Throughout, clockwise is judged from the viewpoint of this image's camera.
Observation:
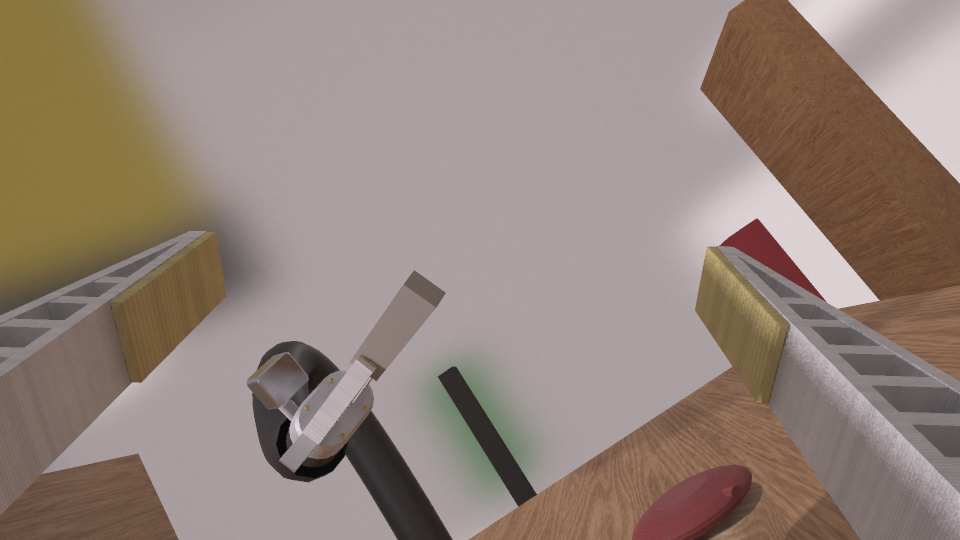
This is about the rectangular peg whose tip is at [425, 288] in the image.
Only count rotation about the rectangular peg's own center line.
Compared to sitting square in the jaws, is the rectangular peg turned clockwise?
no
